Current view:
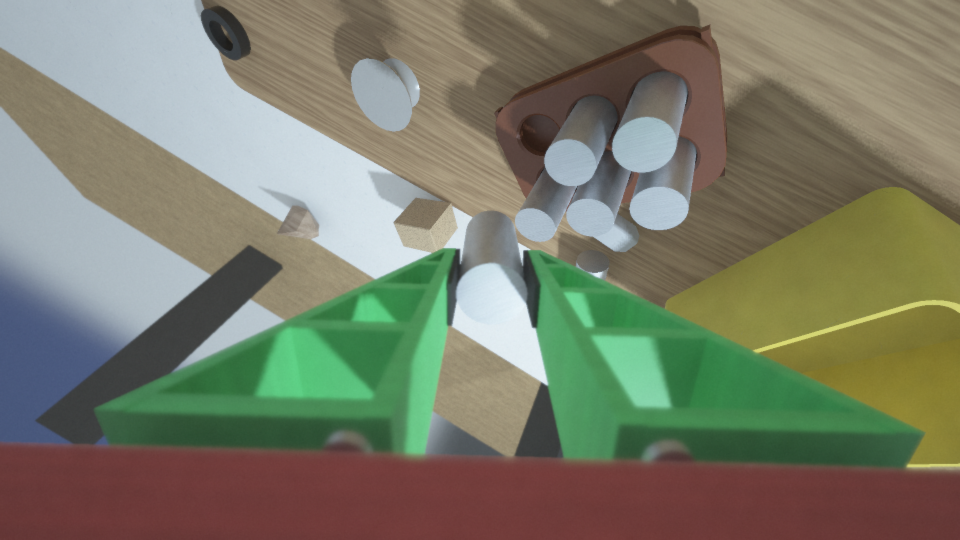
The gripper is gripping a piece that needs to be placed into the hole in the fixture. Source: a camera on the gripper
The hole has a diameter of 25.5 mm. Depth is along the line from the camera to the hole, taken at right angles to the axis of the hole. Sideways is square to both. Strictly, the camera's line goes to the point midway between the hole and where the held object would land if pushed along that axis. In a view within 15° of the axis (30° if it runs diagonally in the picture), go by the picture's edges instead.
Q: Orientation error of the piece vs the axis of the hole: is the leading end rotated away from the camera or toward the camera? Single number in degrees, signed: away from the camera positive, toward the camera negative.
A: 31
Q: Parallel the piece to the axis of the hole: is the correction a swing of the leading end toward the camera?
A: yes
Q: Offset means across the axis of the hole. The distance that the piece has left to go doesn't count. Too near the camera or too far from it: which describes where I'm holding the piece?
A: Too far from it.
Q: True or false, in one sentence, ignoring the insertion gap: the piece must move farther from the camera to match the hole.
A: False, it must not move farther from the camera.
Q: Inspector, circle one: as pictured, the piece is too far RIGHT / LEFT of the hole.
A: Right
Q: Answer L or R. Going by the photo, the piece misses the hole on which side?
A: R
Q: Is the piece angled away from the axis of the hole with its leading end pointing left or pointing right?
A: left
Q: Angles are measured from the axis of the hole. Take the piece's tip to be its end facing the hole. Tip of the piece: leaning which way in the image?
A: Left
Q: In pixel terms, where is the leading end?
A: (490, 234)
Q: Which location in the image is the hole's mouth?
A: (539, 137)
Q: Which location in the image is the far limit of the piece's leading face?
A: (480, 255)
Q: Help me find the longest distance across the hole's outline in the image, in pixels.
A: 43
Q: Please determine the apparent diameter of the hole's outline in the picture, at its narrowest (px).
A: 39
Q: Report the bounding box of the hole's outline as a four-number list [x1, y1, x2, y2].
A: [518, 116, 560, 157]
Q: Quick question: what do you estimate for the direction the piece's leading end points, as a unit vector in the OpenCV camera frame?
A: [0.02, -0.46, 0.89]
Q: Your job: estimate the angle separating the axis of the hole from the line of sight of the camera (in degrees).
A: 33
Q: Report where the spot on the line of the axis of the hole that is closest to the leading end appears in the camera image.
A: (484, 218)
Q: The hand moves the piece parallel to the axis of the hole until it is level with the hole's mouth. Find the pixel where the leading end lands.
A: (542, 152)
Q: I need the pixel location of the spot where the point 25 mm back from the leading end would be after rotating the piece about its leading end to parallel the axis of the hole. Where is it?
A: (467, 270)
